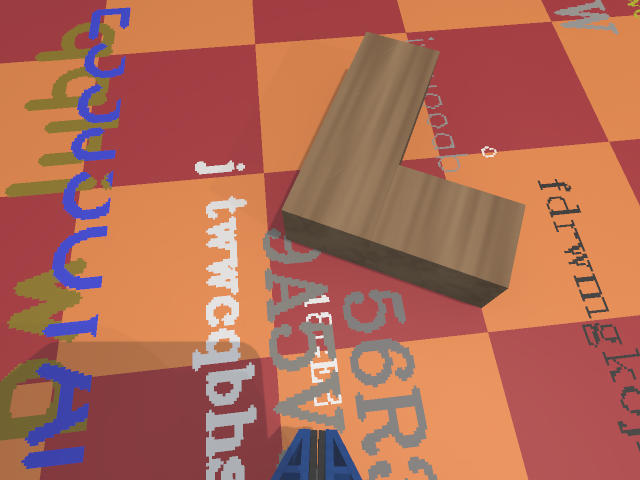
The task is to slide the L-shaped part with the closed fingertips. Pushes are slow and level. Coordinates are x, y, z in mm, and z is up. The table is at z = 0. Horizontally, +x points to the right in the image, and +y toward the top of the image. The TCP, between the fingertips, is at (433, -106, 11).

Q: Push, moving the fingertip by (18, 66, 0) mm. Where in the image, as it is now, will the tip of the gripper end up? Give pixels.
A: (382, 198)

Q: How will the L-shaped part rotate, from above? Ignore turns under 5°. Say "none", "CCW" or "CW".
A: none

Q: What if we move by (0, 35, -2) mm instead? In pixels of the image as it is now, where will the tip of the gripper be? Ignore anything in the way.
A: (317, 307)

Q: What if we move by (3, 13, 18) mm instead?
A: (334, 392)

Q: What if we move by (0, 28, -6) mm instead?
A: (316, 336)

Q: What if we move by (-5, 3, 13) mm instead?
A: (290, 444)

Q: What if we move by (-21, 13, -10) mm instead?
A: (236, 401)
